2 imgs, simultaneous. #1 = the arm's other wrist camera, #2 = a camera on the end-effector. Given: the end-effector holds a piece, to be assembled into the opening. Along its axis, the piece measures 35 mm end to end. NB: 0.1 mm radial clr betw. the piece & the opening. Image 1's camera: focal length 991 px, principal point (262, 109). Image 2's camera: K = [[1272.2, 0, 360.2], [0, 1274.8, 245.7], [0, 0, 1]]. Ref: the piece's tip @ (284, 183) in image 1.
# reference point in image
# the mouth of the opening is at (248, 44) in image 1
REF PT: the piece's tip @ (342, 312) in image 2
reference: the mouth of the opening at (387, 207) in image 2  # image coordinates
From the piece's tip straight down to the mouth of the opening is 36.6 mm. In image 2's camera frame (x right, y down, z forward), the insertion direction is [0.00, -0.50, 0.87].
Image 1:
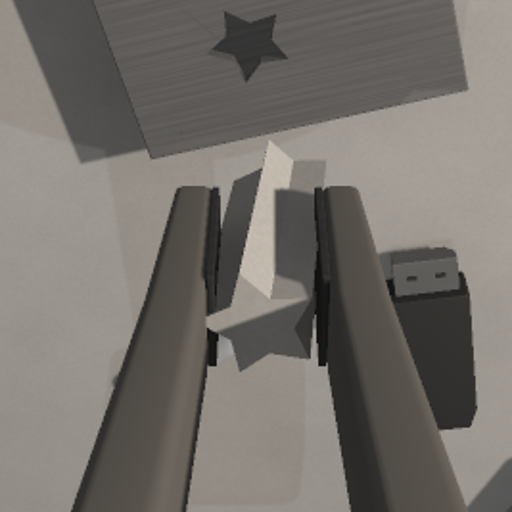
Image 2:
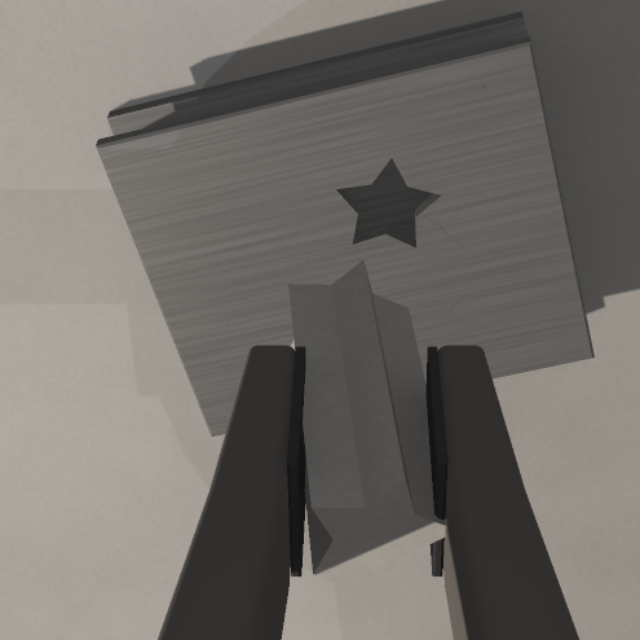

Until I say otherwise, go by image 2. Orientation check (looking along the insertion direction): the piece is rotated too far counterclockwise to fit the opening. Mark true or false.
False
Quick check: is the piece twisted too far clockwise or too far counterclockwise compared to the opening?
clockwise
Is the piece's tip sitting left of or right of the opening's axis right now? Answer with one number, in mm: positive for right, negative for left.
-5.9
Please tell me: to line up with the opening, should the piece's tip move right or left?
right
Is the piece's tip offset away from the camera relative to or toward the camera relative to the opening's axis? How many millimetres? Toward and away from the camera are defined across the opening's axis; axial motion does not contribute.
toward, 5.8 mm
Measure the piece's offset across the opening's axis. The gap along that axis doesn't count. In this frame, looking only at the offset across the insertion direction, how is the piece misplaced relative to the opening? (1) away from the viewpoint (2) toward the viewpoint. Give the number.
2
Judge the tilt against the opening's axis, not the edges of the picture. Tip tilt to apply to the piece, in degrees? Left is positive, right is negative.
-6°
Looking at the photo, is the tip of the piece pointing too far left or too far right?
It's pointing too far left.
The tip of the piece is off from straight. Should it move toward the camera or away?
away
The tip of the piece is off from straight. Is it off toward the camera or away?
toward
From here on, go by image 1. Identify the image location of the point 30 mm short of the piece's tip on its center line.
(263, 300)
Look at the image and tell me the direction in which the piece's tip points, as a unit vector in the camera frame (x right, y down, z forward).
[0.11, -0.43, 0.90]
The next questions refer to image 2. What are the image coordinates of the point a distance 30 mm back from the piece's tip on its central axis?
(372, 497)
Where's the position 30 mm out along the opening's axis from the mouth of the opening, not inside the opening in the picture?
(392, 321)
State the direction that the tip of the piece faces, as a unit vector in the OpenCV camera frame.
[-0.11, -0.57, 0.82]
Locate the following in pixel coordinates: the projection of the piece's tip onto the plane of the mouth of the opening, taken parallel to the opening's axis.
(346, 172)
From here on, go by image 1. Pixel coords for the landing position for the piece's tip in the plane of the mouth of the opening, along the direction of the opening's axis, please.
(280, 72)
